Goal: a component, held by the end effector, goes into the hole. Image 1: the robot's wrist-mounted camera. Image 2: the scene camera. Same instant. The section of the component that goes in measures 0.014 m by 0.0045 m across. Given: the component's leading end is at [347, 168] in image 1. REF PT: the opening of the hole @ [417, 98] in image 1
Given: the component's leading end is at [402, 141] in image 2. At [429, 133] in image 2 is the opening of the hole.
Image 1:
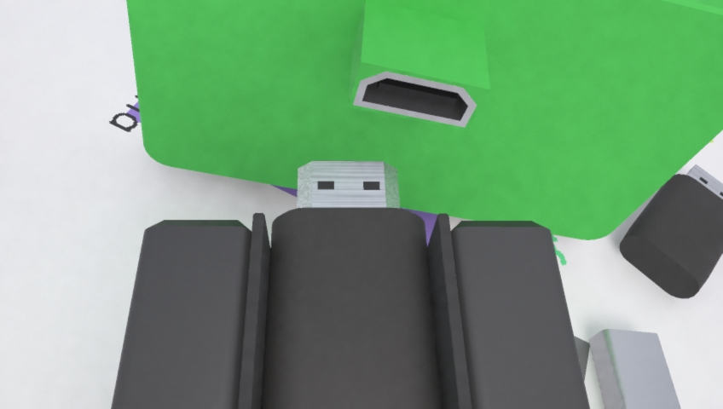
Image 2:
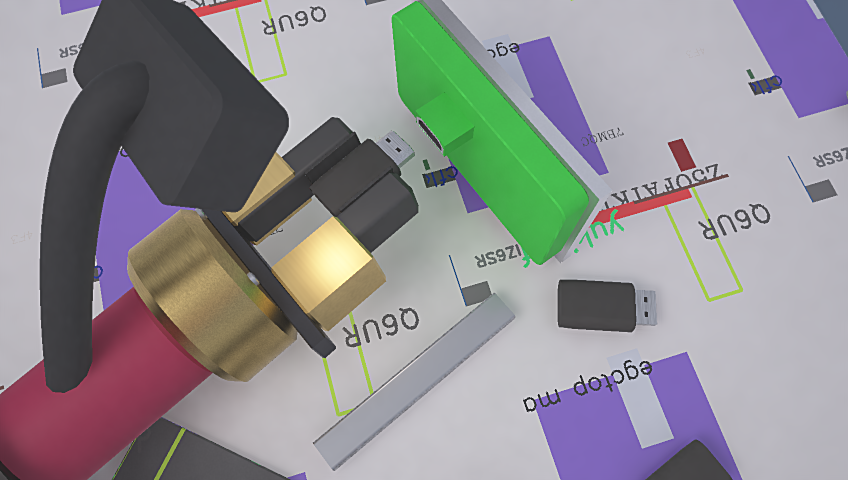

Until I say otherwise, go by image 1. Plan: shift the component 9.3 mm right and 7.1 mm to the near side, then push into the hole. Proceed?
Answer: No. Tilt the component's rear end 5 deg left and 4 deg to the near side, pivoting on its tip. Turn it 10 deg clockwise, as seen from its rear end. Then make that move, and push it straight in.
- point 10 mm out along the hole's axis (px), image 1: [417, 153]
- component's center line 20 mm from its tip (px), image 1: [350, 301]
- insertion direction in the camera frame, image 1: [0.05, -0.81, 0.58]
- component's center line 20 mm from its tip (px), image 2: [363, 174]
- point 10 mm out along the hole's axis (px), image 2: [407, 148]
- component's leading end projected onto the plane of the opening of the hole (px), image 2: [418, 131]
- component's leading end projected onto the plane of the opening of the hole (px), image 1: [351, 130]

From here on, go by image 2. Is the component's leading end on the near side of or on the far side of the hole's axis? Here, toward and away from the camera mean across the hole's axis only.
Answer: far side

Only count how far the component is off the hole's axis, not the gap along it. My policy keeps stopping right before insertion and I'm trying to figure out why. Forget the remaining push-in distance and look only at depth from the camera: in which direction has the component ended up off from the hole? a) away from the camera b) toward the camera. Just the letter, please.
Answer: a
